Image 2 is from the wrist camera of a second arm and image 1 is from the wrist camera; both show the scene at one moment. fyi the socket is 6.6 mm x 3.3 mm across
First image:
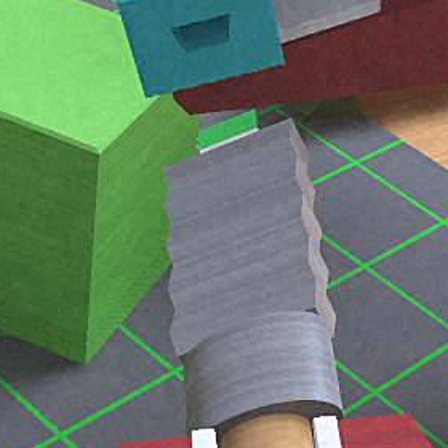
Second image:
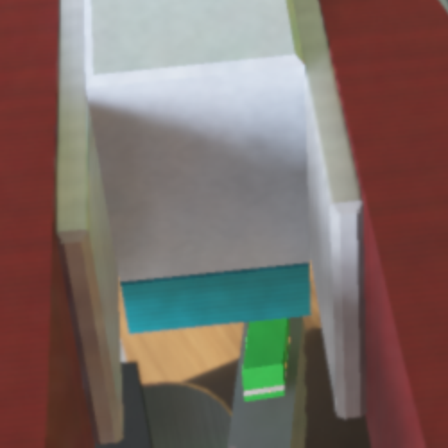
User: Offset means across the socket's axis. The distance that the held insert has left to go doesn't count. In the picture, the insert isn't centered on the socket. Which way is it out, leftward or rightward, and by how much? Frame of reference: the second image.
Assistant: Rightward, 4 mm

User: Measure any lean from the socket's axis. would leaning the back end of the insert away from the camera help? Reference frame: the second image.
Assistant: no
